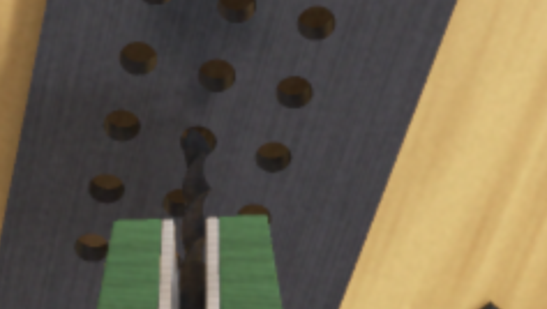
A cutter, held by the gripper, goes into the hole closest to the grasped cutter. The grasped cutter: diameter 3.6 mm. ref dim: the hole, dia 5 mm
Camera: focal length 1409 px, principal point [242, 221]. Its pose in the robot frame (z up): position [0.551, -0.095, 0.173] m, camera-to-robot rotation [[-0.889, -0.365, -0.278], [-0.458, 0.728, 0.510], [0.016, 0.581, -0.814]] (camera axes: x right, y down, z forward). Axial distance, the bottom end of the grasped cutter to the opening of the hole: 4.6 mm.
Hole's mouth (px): [198, 141]
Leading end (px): [197, 139]
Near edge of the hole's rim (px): [198, 125]
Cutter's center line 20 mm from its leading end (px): [196, 229]
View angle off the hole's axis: 32°
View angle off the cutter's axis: 32°
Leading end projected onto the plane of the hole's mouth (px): [198, 120]
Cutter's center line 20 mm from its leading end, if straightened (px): [196, 229]

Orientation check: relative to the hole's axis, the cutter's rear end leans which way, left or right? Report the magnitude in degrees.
0°

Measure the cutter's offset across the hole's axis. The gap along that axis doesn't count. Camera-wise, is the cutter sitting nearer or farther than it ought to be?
nearer

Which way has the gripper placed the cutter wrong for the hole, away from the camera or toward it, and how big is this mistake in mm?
Toward the camera, 3 mm.

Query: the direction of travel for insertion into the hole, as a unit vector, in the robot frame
[0.00, 0.00, -1.00]

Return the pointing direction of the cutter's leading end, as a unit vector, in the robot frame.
[0.00, 0.00, -1.00]

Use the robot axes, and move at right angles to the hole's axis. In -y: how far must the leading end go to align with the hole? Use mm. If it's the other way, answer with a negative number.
-3

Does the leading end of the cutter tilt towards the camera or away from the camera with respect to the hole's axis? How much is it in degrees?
0°

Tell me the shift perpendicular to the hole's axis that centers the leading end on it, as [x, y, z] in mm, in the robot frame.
[-1.5, 3.0, 0.0]
